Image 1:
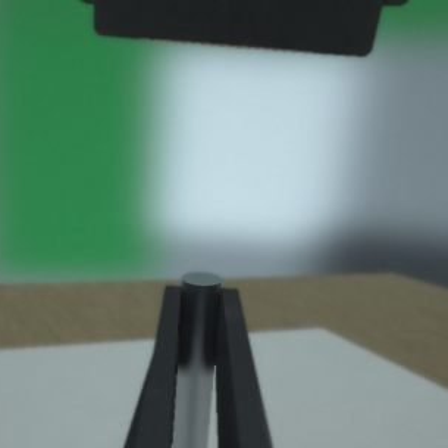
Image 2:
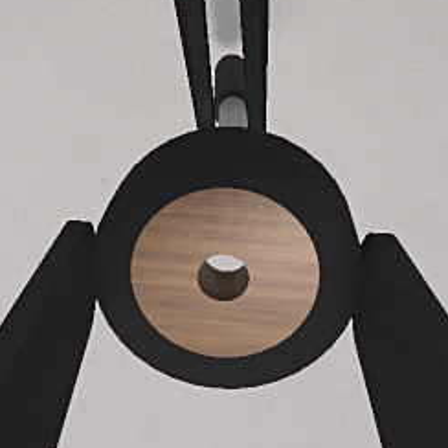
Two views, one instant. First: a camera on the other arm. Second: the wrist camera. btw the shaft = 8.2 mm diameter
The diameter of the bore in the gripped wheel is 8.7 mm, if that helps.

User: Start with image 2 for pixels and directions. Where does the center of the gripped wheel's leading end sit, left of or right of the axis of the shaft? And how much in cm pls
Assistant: 0.2 cm left

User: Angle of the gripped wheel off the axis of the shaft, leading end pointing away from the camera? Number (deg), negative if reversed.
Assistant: 1

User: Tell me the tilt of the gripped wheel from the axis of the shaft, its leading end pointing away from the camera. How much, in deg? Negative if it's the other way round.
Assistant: 1

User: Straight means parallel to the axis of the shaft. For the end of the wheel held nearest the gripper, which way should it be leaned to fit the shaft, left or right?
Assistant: right

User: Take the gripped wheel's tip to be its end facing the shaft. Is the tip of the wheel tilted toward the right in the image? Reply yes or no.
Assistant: yes

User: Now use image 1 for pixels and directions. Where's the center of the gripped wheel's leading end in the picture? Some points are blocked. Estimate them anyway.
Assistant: (229, 46)

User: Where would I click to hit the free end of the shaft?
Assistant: (201, 278)

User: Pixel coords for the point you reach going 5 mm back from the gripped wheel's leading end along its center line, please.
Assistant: (233, 11)

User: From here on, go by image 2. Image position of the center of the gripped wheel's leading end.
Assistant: (226, 249)

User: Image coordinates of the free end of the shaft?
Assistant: (234, 173)

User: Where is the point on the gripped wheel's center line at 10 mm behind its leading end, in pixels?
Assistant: (223, 273)

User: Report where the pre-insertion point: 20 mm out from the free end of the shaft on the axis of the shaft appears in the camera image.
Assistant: (235, 204)

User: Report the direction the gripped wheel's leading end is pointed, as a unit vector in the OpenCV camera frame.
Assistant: [0.14, -0.48, 0.87]

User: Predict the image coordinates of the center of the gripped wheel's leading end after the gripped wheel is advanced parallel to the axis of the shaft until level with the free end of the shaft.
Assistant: (226, 175)

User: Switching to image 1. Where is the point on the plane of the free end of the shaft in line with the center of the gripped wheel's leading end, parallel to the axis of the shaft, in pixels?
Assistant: (211, 278)

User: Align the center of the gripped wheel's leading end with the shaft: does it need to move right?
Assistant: No

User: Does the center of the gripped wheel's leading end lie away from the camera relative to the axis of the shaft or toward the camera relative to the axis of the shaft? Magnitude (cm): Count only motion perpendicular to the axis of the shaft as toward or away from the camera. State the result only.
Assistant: 0.1 cm away
